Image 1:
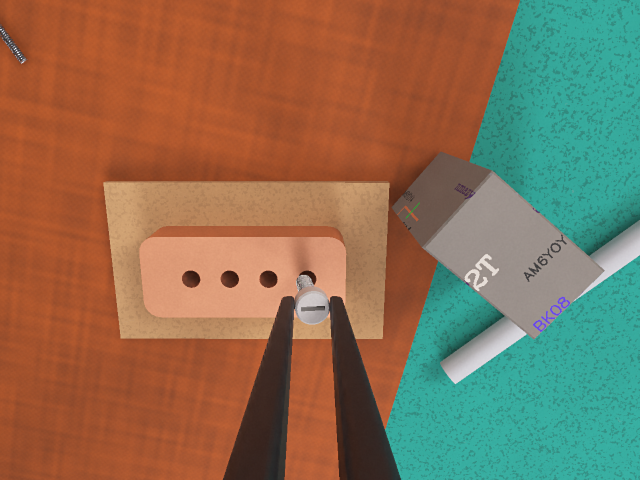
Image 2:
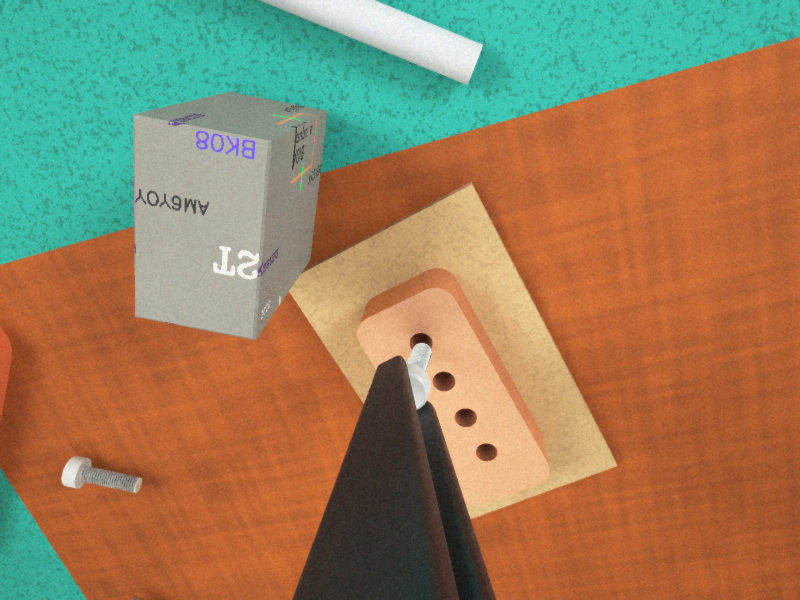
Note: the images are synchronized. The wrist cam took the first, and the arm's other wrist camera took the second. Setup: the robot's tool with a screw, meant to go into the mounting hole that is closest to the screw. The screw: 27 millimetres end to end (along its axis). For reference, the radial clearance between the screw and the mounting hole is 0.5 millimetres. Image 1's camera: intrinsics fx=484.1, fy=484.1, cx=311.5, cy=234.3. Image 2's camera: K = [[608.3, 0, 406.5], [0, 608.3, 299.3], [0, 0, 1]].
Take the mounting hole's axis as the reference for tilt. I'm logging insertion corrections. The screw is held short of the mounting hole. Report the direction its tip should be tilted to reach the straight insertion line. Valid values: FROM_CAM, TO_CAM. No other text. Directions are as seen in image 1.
TO_CAM

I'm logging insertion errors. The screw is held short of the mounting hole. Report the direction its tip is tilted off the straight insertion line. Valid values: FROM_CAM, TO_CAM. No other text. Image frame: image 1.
FROM_CAM

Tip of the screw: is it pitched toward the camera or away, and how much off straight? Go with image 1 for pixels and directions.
Away, 3°

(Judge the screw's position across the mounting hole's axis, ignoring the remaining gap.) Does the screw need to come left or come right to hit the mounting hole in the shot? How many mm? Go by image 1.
Right, 1.3 mm

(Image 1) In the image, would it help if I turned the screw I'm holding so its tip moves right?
Yes

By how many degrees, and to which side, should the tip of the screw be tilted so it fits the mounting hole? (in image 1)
7° to the right
